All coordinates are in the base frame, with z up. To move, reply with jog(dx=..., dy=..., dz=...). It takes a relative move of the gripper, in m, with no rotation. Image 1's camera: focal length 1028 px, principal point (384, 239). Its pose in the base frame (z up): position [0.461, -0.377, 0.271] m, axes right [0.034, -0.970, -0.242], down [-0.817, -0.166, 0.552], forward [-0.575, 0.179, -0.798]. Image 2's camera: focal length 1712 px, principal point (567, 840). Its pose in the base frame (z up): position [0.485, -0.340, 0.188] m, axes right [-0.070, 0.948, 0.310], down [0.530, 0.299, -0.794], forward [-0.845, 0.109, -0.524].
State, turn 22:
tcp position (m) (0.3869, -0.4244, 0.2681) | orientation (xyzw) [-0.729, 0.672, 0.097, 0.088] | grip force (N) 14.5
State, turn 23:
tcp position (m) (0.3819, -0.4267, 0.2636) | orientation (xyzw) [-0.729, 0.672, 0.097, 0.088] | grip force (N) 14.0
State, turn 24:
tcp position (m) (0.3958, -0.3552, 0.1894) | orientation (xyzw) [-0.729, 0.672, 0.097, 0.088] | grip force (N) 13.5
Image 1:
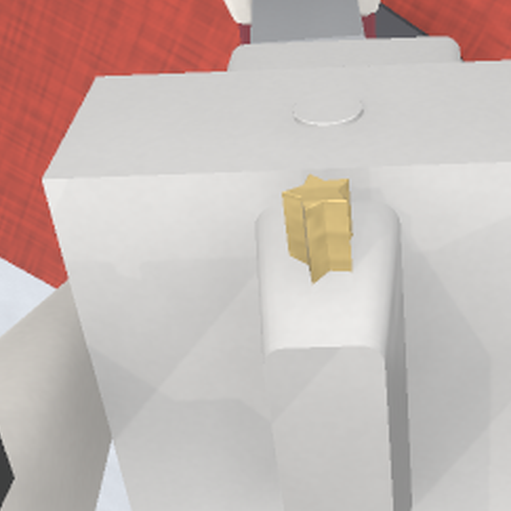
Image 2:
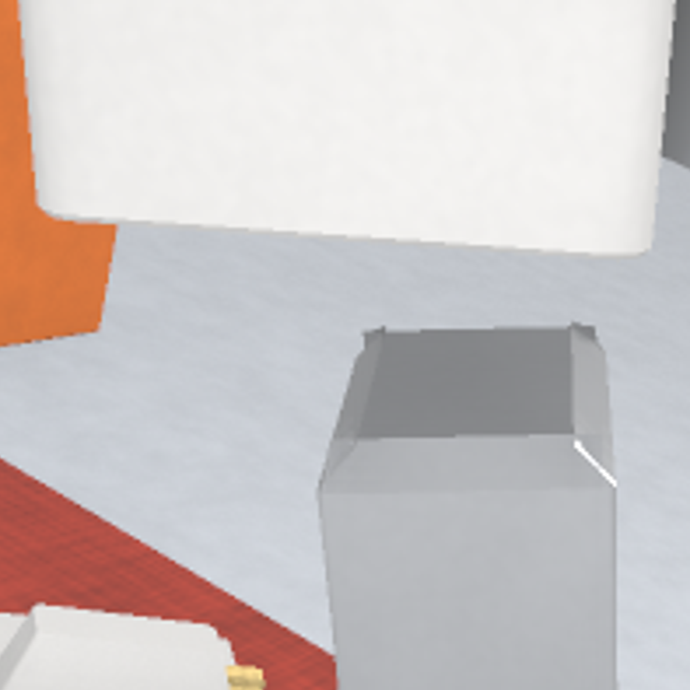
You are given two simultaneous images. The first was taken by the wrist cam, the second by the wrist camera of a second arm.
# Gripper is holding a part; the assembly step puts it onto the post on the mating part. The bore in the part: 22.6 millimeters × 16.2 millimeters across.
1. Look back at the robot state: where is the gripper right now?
(0.3958, -0.3552, 0.1894)

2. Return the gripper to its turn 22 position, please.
jog(dx=-0.0089, dy=-0.0692, dz=0.0787)
